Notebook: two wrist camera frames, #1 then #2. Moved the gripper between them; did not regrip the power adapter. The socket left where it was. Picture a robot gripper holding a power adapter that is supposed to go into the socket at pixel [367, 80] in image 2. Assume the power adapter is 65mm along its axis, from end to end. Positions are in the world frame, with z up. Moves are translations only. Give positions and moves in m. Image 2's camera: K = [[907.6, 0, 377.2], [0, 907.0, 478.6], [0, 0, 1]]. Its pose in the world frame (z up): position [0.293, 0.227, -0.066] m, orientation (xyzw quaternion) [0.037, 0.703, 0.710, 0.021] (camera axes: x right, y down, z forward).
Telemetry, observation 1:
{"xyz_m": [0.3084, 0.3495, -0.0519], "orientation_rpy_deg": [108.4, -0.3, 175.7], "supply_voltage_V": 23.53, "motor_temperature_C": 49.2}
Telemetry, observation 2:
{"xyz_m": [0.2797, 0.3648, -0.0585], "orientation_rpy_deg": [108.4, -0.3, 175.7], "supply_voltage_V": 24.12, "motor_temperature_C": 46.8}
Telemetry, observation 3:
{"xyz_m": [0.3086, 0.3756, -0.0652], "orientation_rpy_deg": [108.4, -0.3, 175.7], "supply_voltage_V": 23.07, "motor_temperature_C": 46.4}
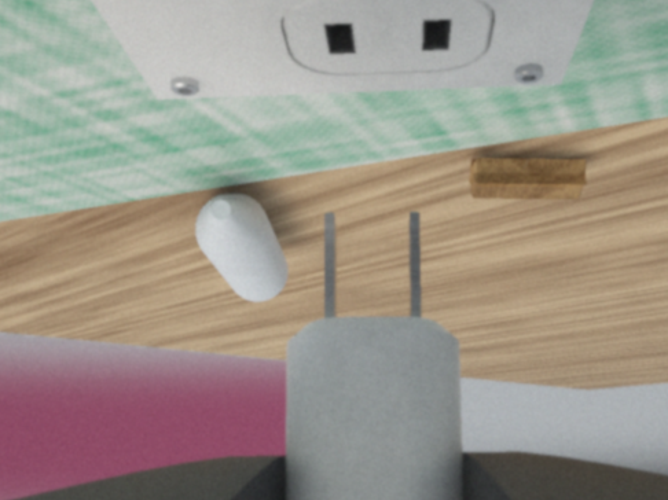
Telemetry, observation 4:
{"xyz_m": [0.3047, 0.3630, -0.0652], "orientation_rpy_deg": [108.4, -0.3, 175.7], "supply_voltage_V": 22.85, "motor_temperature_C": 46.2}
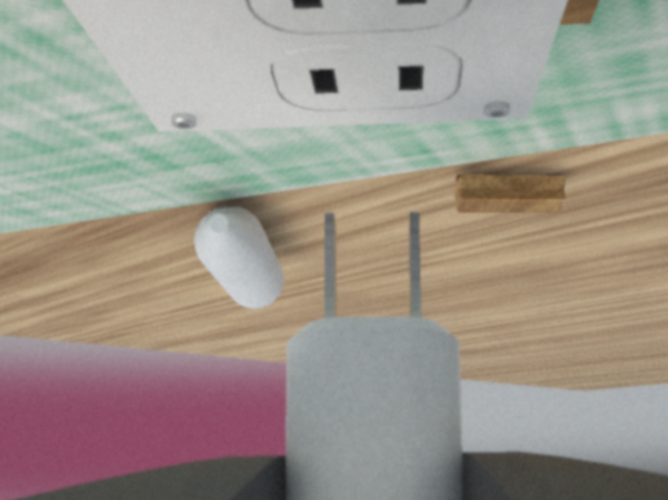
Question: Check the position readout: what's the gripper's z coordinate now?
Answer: -0.0652
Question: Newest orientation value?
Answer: [108.4, -0.3, 175.7]
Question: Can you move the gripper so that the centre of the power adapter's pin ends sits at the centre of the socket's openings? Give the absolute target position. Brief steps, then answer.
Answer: Now at [0.3047, 0.3630, -0.0652]
Move by [-0.0002, -0.0055, -0.0190]
x: 0.3047 - 0.0002 = 0.3045
y: 0.3630 - 0.0055 = 0.3575
z: -0.0652 - 0.0190 = -0.0842
So: [0.3045, 0.3575, -0.0842]
